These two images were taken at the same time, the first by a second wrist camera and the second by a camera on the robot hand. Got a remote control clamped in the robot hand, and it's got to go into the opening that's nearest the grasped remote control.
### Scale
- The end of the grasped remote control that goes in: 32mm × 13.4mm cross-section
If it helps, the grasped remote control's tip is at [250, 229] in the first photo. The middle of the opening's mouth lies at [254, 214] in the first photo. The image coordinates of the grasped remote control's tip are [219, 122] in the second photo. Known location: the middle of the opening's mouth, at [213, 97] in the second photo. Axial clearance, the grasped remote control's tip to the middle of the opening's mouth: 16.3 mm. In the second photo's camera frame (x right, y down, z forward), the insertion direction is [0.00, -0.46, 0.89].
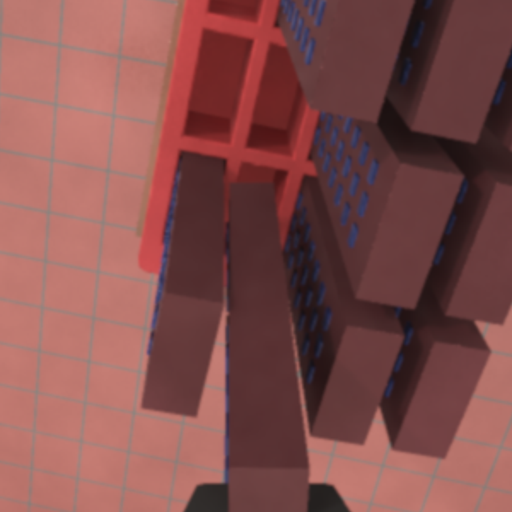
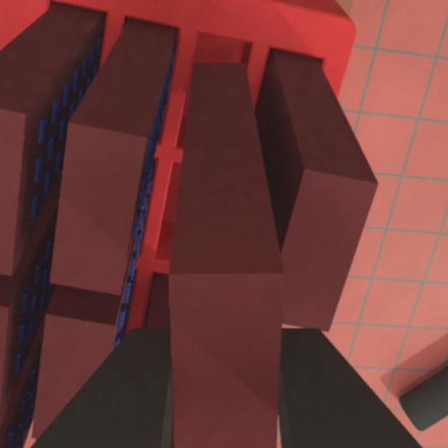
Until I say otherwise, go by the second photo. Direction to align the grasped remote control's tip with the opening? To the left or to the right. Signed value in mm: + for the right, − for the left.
-1.9
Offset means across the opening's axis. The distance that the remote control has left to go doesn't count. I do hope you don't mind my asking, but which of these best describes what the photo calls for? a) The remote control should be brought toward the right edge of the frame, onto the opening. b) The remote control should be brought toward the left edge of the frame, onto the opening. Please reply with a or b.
b
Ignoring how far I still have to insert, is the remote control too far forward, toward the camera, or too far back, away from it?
It's too far back.
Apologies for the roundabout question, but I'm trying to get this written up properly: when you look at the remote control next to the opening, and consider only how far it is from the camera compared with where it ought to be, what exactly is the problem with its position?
It's too far from the camera
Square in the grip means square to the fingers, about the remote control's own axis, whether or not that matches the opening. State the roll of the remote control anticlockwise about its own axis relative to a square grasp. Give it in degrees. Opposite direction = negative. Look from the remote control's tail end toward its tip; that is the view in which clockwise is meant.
0.0
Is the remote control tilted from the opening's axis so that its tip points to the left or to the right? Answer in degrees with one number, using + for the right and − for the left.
-0.5
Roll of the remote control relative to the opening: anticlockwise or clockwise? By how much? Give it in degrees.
Anticlockwise, 11.9 degrees
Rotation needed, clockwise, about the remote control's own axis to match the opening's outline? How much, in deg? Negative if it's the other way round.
11.9
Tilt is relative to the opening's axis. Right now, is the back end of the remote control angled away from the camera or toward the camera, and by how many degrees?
Toward the camera, 1.9 degrees
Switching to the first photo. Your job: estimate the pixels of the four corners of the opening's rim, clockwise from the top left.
[242, 162], [289, 172], [265, 262], [221, 254]
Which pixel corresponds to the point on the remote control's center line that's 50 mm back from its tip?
[255, 320]
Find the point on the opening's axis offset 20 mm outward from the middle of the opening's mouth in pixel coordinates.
[256, 241]
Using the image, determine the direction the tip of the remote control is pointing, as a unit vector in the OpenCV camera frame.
[0.01, -0.45, 0.89]
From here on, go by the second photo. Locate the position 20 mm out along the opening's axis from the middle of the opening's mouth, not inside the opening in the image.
[212, 118]
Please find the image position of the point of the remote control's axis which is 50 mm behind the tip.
[221, 191]
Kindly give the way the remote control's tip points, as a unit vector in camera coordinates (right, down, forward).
[-0.01, -0.43, 0.90]
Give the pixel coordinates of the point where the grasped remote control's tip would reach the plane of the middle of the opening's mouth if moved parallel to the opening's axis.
[219, 104]
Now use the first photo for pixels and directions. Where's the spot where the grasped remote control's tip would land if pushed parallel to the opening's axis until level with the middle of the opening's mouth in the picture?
[248, 208]
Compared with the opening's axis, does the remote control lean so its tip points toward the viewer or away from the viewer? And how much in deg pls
Toward, 1.8 degrees
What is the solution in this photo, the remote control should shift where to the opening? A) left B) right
B
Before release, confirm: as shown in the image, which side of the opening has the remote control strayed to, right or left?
Left
